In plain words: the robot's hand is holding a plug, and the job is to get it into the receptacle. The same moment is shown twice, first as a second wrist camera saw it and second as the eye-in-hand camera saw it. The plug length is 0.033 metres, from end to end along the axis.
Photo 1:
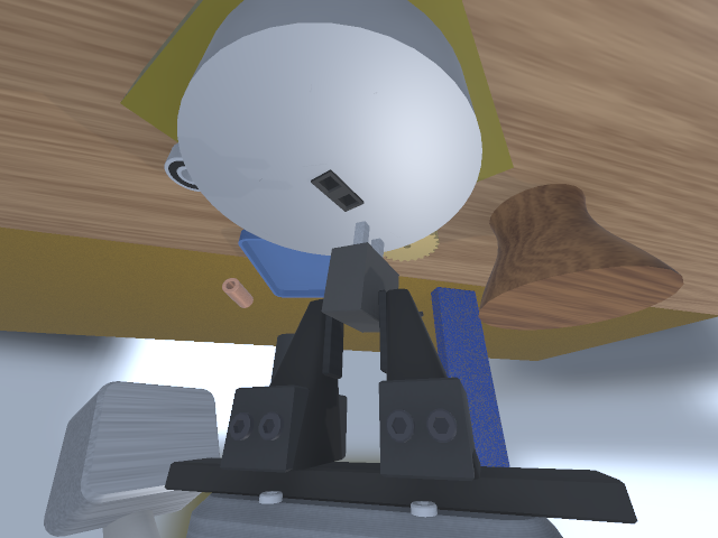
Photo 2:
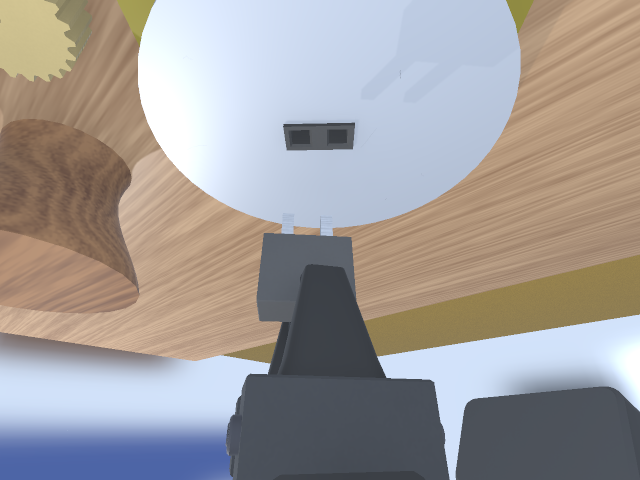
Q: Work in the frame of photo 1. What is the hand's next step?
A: Tilt the plug's back end 5° right and 4° closer to the camera, pivoting on its leading end. Twist it 6° counterclockwise, as seen from its back end. Move the plug 12.6 mm left and 4.2 mm farther from the camera. Then push it straight in.

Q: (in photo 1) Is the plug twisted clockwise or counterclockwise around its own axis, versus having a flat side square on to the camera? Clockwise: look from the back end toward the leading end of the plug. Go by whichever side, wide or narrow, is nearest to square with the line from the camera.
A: counterclockwise

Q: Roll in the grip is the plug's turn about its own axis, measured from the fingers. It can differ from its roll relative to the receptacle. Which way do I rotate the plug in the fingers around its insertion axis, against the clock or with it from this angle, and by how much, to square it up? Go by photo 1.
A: With the clock, 9°
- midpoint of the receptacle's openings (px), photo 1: (338,193)
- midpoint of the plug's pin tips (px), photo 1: (370,233)
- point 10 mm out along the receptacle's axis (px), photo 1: (337,213)
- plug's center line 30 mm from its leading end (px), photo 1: (362,314)
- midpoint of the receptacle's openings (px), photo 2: (319,138)
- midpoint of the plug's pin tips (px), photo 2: (307,217)
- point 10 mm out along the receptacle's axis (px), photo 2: (319,162)
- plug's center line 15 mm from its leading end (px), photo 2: (306,257)
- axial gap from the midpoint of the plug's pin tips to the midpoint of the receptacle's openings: 22.0 mm
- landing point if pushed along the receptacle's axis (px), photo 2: (308,165)
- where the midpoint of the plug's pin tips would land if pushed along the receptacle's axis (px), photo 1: (370,187)

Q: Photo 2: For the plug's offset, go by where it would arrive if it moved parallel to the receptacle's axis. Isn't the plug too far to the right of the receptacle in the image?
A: No

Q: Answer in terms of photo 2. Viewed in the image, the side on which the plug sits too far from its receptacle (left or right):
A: Left

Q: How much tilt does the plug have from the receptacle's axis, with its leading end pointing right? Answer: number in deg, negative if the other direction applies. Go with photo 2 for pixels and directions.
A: 0
